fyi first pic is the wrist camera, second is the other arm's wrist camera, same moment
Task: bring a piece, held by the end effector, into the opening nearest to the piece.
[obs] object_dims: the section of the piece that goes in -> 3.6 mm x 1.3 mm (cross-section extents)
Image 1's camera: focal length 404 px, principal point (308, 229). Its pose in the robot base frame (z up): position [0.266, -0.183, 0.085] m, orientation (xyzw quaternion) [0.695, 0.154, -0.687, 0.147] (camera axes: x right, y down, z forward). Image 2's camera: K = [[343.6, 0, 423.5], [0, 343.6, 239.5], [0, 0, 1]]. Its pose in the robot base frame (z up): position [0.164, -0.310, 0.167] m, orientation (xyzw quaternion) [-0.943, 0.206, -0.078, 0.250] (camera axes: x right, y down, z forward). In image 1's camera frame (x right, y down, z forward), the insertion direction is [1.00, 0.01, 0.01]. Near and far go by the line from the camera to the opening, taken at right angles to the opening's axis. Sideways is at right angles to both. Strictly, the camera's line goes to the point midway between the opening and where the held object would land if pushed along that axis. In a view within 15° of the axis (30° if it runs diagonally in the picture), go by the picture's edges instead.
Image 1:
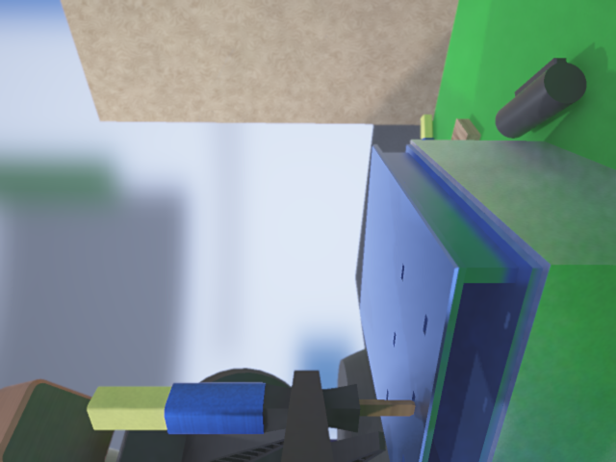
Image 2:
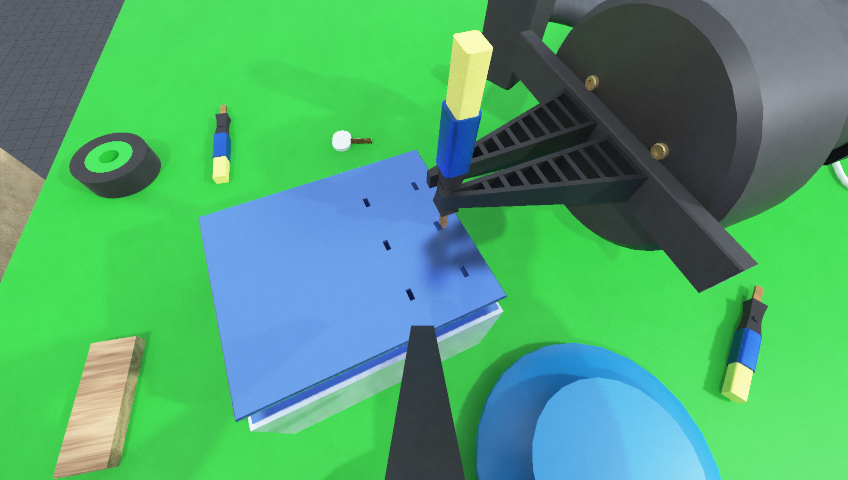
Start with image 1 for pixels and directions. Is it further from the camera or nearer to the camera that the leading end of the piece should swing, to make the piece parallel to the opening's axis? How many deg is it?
0°

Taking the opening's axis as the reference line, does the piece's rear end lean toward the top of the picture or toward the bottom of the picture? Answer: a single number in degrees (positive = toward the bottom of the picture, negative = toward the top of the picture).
0

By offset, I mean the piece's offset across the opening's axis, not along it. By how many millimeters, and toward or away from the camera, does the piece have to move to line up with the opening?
0.7 mm away from the camera.

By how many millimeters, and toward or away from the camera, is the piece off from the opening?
0.7 mm toward the camera.

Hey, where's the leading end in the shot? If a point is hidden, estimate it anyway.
(413, 408)

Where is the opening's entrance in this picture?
(413, 400)

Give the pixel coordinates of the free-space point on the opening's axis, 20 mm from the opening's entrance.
(320, 400)

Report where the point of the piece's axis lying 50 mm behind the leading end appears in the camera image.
(178, 407)

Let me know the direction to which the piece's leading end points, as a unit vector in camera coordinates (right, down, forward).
[1.00, 0.01, 0.01]

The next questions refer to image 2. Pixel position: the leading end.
(442, 225)

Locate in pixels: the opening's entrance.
(437, 225)

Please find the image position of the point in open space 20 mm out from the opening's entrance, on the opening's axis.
(442, 191)

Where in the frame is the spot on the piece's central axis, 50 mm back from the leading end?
(461, 113)

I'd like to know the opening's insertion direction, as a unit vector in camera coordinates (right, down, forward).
[-0.04, 0.50, 0.86]

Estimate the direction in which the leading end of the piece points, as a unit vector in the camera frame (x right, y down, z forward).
[-0.04, 0.50, 0.86]

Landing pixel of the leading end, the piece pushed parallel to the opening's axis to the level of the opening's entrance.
(442, 225)

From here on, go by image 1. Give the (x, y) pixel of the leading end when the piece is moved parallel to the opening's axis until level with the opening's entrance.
(414, 408)

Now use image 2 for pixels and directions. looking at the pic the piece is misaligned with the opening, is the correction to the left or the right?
to the left
